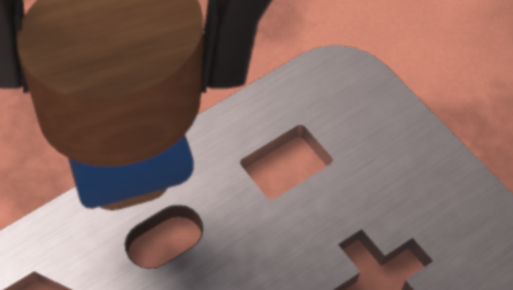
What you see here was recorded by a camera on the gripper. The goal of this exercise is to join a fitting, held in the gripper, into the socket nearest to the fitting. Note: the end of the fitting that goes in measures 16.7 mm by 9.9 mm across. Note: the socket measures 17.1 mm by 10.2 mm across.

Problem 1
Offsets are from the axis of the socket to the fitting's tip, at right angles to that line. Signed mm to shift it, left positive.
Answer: -5.7 mm

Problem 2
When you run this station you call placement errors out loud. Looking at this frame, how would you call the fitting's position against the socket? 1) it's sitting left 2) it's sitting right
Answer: 1

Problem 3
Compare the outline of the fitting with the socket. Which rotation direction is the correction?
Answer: Counterclockwise

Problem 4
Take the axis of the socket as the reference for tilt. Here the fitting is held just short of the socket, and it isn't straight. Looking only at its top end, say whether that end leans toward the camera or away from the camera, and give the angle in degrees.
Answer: Toward the camera, 4°

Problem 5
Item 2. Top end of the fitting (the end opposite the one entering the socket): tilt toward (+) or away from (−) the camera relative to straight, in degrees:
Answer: 4°

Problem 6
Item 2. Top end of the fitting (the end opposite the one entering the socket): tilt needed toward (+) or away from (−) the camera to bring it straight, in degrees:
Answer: -4°

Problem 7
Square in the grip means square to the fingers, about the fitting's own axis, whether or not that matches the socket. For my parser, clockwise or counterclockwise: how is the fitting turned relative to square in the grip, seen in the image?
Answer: counterclockwise

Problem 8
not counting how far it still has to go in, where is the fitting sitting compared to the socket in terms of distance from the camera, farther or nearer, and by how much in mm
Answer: farther, 3.5 mm

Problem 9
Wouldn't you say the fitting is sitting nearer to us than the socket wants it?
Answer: No

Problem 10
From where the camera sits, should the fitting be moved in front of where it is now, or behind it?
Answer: in front
